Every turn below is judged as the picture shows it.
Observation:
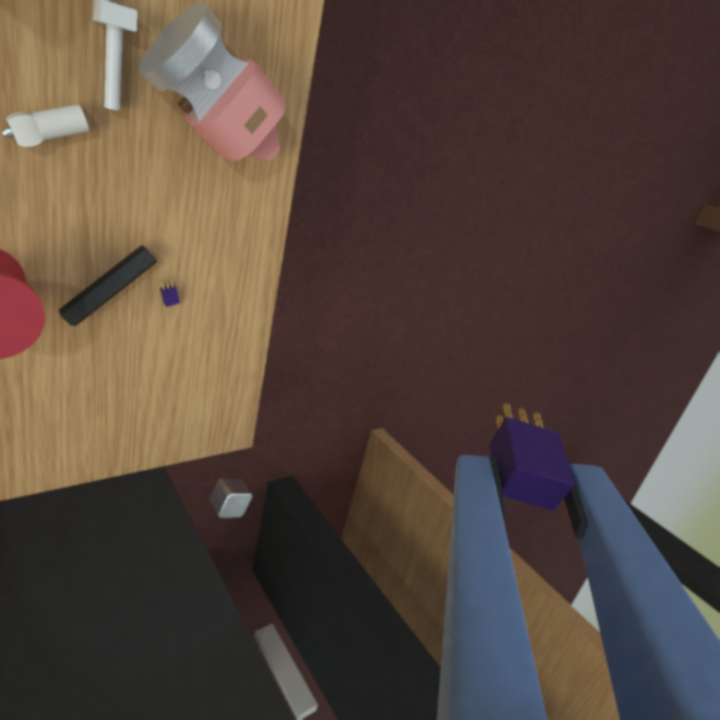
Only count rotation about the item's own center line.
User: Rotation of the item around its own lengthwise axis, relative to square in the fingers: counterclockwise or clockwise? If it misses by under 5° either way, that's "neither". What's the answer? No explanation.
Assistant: clockwise
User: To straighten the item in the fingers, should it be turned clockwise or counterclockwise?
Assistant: counterclockwise
